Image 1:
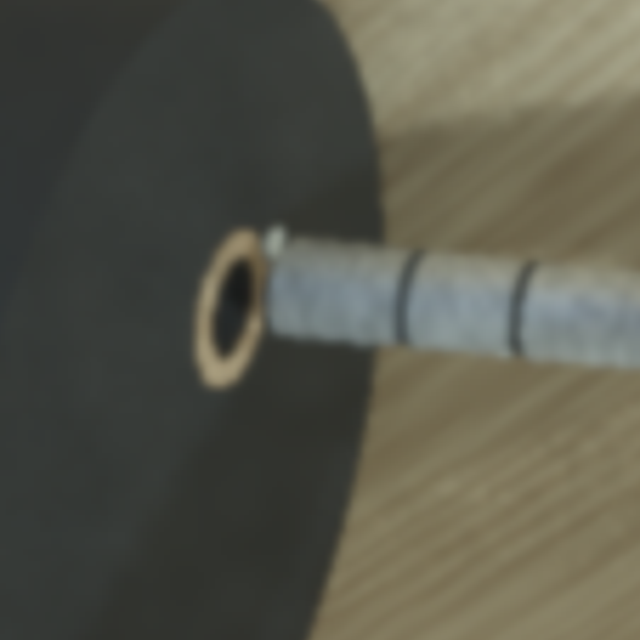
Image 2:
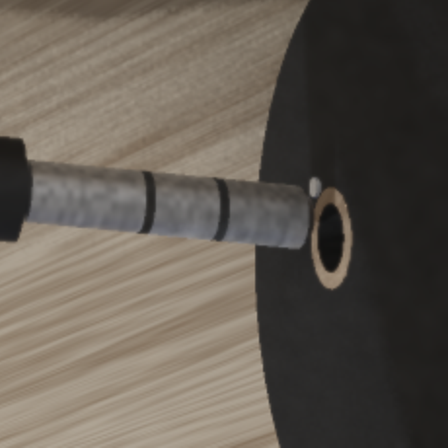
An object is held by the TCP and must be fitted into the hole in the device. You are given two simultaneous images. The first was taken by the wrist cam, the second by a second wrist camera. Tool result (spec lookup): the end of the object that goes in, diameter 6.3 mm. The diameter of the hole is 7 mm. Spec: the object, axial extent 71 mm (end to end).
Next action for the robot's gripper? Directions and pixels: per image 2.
Move the object 1.8 mm toward the bottom of the picture and 1.5 mm toward the viewer. Then guide it straight in.
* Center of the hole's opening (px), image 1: [232, 308]
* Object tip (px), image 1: [275, 284]
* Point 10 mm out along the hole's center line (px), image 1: [383, 322]
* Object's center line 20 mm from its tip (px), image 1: [574, 313]
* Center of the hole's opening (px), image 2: [330, 237]
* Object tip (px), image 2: [306, 217]
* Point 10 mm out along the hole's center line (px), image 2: [233, 228]
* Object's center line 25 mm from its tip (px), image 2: [65, 194]
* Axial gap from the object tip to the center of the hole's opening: 2.0 mm
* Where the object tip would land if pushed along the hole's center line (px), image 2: [325, 219]
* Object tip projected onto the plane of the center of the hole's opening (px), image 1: [246, 281]
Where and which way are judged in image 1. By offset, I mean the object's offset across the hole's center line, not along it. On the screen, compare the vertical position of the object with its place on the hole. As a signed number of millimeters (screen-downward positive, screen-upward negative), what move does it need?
+1.8 mm
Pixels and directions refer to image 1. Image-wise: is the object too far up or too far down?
Too far up
